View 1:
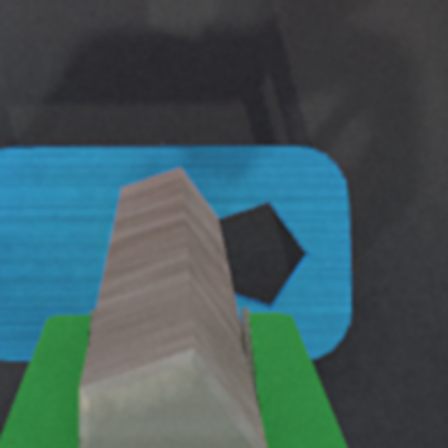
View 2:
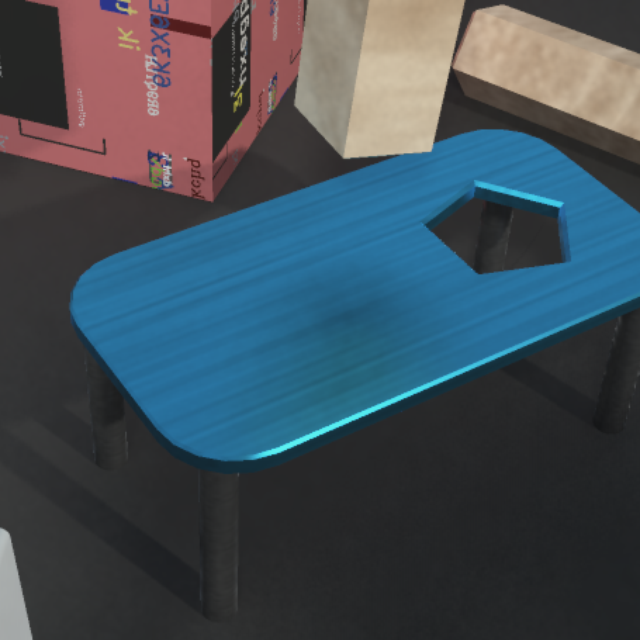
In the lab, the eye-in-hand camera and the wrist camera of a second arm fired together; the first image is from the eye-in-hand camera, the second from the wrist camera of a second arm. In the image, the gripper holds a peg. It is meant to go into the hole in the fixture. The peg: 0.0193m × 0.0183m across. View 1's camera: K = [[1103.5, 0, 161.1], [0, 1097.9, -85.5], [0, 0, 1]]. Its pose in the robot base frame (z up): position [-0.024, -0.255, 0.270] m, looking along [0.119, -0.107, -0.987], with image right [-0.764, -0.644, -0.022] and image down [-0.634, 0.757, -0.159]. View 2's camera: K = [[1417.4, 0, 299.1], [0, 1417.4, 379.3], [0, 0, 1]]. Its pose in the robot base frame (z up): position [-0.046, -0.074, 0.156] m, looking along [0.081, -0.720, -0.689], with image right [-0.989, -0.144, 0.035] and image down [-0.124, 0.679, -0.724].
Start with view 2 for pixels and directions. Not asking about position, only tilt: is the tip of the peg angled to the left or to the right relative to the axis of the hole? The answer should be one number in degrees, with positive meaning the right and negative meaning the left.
-4.6
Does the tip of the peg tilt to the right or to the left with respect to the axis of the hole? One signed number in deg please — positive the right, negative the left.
-4.6
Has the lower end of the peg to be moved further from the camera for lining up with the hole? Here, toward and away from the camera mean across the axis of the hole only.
yes
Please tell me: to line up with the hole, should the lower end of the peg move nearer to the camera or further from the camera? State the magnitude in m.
further, 0.0044 m
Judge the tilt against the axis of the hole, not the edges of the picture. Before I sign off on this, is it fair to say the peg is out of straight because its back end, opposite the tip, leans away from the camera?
No
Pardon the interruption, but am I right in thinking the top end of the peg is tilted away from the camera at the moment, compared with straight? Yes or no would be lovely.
No
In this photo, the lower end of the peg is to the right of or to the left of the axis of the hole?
left
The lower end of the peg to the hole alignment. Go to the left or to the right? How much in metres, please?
right, 0.0197 m
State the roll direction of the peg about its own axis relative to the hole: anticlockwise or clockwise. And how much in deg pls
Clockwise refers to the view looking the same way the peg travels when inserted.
0.0°
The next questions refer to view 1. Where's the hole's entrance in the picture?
x=253, y=254
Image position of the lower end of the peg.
x=165, y=217
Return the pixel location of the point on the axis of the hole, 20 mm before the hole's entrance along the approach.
x=259, y=269
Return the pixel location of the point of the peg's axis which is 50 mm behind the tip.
x=164, y=292
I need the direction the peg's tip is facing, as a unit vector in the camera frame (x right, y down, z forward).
[0.00, 0.06, 1.00]
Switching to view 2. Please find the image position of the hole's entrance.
x=501, y=227
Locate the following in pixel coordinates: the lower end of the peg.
x=369, y=120
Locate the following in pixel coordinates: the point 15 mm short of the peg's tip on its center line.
x=386, y=24
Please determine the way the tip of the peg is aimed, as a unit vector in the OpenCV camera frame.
[-0.10, 0.66, 0.74]
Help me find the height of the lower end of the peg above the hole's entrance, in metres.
0.0181 m
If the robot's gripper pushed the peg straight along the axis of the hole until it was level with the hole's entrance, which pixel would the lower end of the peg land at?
x=360, y=229
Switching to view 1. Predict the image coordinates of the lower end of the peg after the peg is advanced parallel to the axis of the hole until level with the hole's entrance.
x=166, y=207
